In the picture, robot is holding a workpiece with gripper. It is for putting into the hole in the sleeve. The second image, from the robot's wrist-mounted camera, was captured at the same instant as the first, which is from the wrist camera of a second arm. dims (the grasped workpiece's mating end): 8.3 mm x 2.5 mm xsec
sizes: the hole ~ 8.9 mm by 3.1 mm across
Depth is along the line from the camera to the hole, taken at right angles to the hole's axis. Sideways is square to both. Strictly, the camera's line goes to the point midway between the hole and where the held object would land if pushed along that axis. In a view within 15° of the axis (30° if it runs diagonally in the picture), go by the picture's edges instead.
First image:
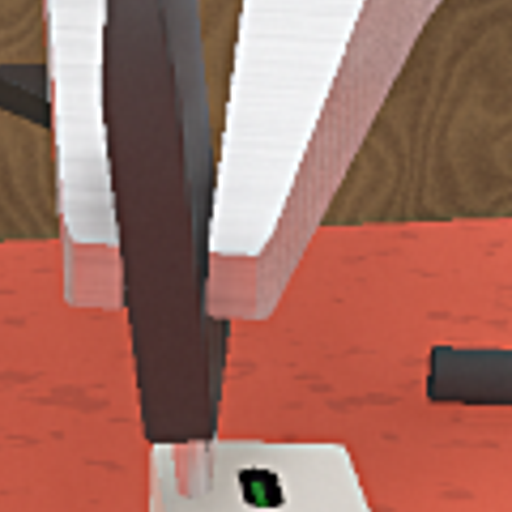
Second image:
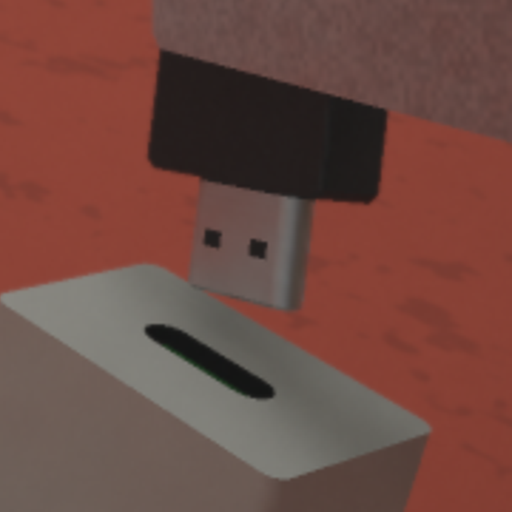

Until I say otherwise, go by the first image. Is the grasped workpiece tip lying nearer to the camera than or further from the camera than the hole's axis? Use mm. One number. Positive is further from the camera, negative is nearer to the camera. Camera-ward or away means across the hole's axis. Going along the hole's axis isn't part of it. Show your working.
The first image: bottom at (197, 466), hole at (261, 487)
The second image: bottom at (243, 298), hole at (208, 360)
Let g be the gap along the axis, d the offset away from the first image's camera, and s the offset to the right in the first image
s ≈ -4.8 mm
In the first image it looks 1.2 mm out along the axis: 0.94 g + 0.33 d = 1.2
In the second image it looks 0.9 mm across the axis (right is positive): 0.79 d - 0.61 s = 0.9
Solving: g = 2.2 mm, d = -2.6 mm
Answer: -2.6
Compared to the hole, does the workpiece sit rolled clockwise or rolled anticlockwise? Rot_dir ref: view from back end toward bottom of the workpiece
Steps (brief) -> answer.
Across its bottom, its midline runs from (181, 467) to (214, 466)
Matched to the hole, that would run from (181, 468) to (214, 464)
So it's rolled about 9° clockwise
Answer: clockwise
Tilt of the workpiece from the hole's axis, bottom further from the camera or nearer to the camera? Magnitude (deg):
17° further
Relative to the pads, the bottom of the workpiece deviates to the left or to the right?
right
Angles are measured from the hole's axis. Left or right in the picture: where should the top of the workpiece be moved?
Right
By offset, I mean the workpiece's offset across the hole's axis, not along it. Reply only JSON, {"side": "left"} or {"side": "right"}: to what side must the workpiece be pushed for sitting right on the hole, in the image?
{"side": "right"}
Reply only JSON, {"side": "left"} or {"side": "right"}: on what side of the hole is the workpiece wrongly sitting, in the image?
{"side": "left"}
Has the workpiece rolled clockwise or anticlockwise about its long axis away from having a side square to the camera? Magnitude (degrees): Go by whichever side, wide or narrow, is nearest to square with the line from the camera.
9° clockwise
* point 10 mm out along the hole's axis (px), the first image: (269, 359)
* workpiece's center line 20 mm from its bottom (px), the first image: (171, 232)
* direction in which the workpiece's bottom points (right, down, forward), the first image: [0.09, 0.72, 0.69]
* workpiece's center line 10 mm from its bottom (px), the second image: (262, 136)
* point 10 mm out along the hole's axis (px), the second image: (252, 209)
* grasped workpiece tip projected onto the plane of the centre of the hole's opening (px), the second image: (233, 330)
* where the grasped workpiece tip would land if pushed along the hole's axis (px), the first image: (196, 495)
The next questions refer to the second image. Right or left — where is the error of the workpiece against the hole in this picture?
Right
